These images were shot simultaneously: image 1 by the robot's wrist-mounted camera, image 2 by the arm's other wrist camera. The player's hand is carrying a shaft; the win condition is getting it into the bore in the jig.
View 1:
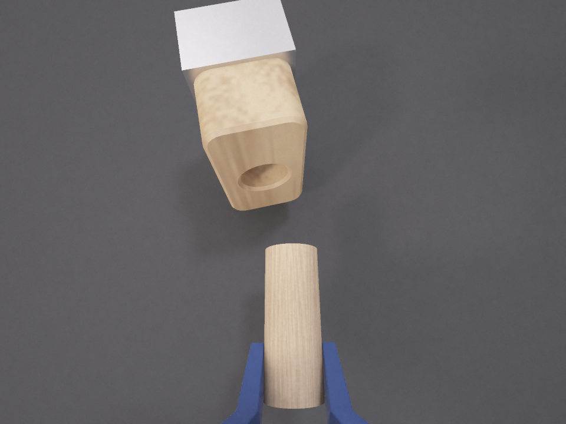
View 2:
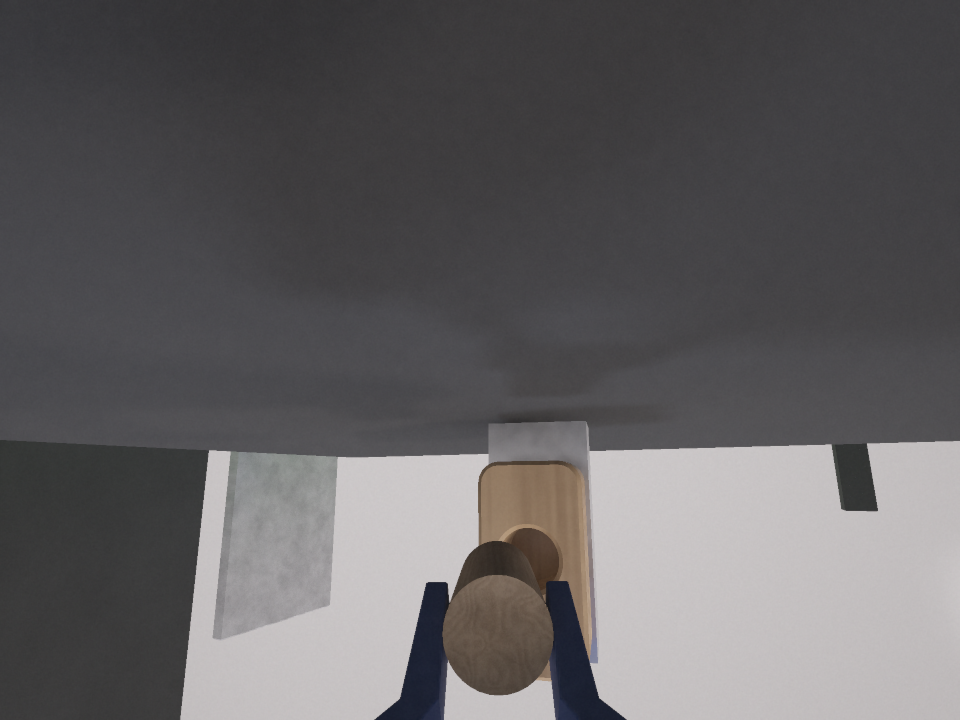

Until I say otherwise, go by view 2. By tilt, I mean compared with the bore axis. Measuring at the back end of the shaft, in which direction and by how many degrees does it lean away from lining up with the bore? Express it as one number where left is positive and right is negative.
-12°

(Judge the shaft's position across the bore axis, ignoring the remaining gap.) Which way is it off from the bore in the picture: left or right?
Left

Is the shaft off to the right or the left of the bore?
It's off to the left.
